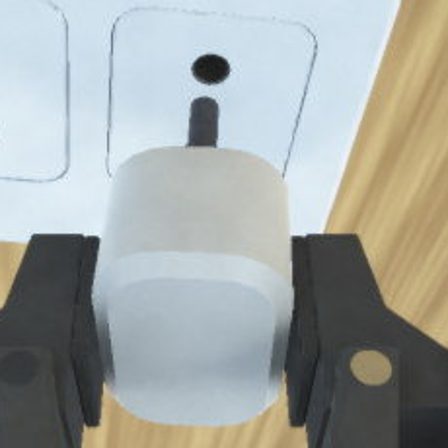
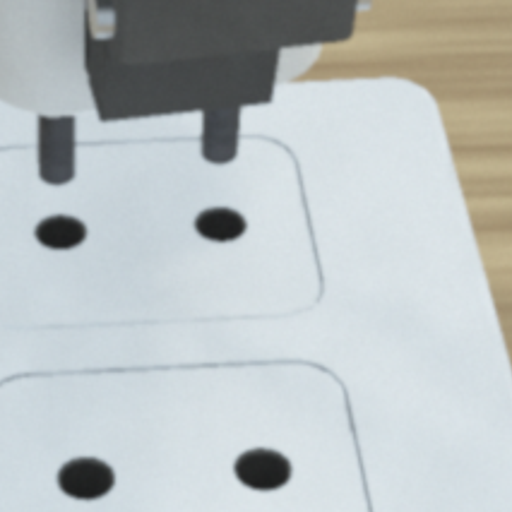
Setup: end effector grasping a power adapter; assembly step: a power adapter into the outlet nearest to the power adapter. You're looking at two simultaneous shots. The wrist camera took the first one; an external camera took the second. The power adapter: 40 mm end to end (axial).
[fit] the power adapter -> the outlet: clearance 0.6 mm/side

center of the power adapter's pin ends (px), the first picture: (204, 151)
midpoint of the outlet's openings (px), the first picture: (204, 114)
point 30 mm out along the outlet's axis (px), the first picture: (202, 249)
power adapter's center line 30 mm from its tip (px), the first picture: (195, 299)
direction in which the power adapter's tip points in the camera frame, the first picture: [0.05, -0.73, 0.68]
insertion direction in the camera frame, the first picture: [0.02, -0.74, 0.67]
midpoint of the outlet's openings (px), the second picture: (140, 228)
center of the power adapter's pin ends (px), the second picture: (138, 165)
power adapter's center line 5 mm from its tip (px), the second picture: (139, 132)
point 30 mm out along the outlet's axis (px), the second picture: (148, 20)
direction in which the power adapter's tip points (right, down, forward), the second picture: [0.03, 0.63, 0.78]
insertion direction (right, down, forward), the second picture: [0.02, 0.65, 0.76]
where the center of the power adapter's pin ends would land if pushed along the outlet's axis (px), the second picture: (135, 228)
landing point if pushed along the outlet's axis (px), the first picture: (204, 111)
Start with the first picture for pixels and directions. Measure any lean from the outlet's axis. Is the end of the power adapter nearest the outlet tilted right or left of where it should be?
right
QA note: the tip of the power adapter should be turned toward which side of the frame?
Left
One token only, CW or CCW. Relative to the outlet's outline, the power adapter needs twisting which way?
CW
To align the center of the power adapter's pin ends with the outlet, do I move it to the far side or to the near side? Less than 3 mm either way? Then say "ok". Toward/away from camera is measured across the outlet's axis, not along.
ok
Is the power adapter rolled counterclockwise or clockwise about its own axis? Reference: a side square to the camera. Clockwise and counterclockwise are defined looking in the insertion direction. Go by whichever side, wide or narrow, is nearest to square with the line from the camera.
counterclockwise
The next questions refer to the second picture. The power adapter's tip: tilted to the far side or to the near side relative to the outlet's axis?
far side
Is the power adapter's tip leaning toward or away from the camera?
It's leaning away from the camera.
